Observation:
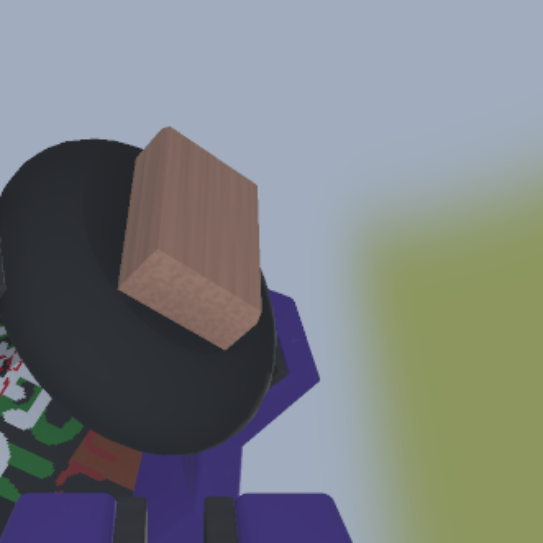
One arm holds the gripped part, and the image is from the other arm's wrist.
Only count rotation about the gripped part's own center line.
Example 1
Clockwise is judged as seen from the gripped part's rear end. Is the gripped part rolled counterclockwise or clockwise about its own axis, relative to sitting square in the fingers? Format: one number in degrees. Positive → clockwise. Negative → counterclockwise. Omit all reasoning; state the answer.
-16
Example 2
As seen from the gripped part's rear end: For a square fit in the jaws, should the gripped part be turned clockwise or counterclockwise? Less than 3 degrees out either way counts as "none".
Clockwise
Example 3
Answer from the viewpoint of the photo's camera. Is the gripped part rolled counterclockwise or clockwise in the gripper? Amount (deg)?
Clockwise, 16 degrees
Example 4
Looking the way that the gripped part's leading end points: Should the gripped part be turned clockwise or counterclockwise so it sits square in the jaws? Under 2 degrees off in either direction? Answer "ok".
Clockwise
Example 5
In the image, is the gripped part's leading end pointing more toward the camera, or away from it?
Toward
